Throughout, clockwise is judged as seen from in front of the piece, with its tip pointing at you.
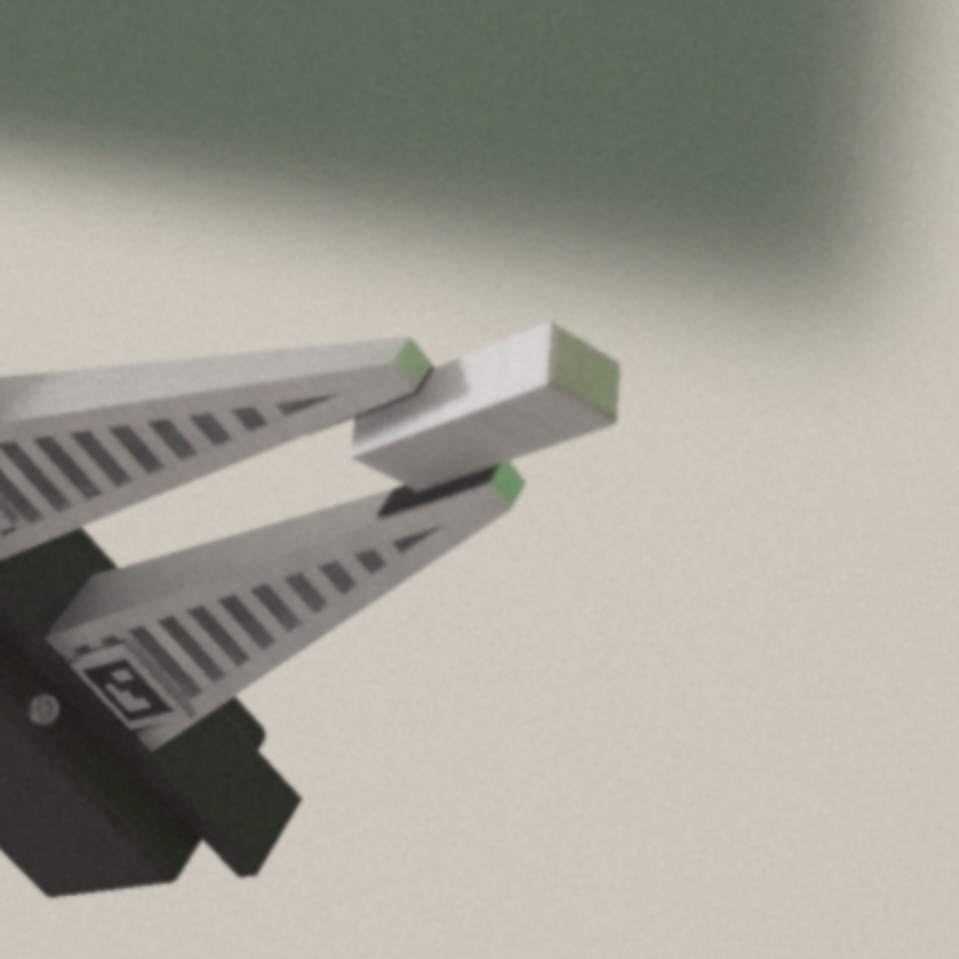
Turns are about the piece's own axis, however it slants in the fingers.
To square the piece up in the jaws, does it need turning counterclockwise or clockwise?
Clockwise
